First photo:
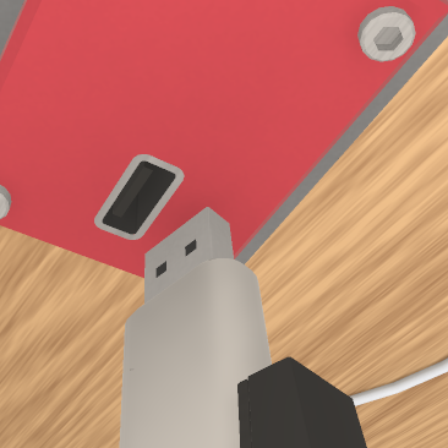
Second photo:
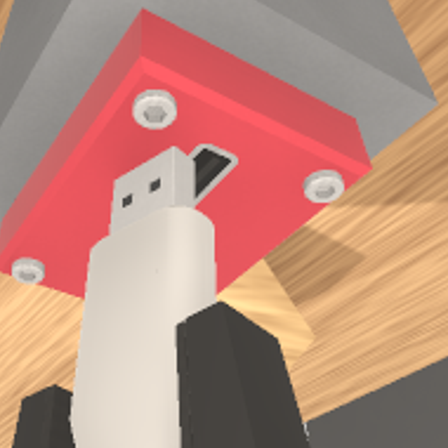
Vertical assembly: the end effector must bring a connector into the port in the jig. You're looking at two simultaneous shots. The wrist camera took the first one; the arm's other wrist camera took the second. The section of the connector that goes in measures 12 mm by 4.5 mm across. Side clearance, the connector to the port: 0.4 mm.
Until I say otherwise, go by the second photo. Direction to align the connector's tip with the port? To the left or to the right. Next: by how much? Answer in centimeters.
right, 0.6 cm
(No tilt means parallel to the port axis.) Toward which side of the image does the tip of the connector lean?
Right
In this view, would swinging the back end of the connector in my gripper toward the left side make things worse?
Yes
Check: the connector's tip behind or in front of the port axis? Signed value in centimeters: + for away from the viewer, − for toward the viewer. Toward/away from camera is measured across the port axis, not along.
-0.5
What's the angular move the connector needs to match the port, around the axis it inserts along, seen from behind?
16.8 degrees counterclockwise
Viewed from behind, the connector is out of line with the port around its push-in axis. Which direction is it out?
Clockwise
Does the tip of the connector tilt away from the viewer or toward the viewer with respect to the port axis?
toward
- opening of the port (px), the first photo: (137, 199)
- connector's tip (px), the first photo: (186, 238)
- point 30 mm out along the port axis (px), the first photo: (123, 392)
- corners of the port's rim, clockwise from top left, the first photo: (142, 159), (177, 174), (134, 235), (100, 222)
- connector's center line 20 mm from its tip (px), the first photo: (192, 354)
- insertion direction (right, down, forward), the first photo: [-0.02, -0.66, 0.75]
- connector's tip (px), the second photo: (153, 170)
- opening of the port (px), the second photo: (194, 178)
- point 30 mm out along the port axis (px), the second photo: (205, 359)
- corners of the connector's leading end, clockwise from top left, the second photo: (113, 179), (174, 144), (194, 160), (134, 194)
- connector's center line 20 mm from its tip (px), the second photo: (147, 290)
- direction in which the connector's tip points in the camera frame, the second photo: [0.05, -0.75, 0.66]
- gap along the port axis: 0.3 cm
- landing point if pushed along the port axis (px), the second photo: (153, 156)
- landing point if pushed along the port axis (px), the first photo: (186, 224)
